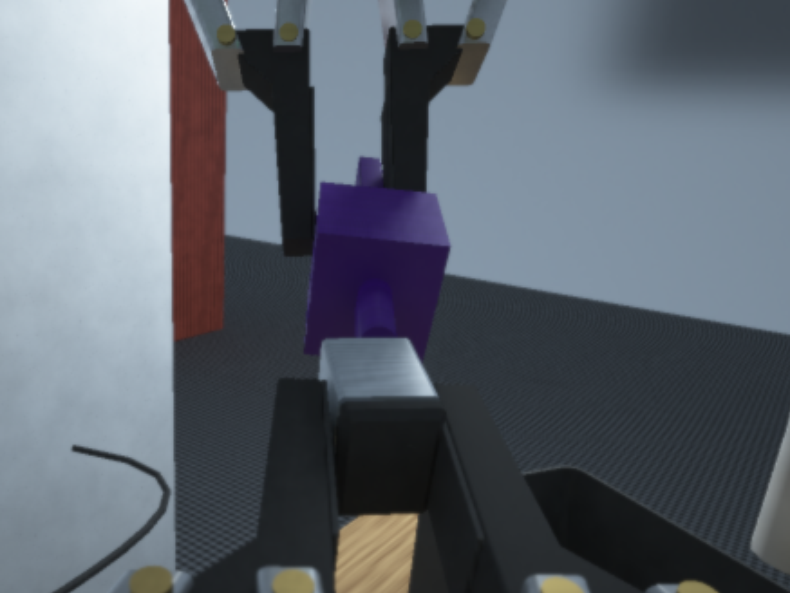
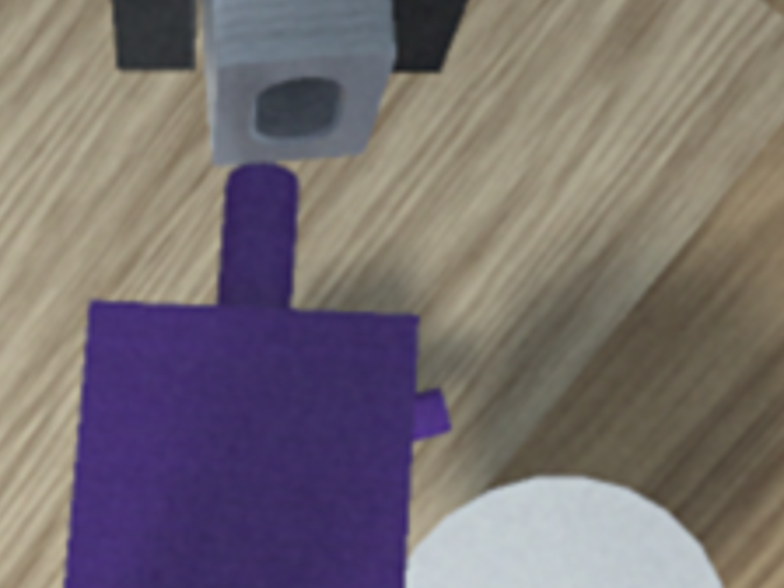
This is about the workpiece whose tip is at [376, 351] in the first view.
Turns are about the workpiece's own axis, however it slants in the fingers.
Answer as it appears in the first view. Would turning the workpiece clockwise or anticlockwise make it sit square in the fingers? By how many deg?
Anticlockwise, 6 deg
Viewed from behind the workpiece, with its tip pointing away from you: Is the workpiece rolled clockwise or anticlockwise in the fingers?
Anticlockwise
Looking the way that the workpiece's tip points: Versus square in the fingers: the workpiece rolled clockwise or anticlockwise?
Anticlockwise
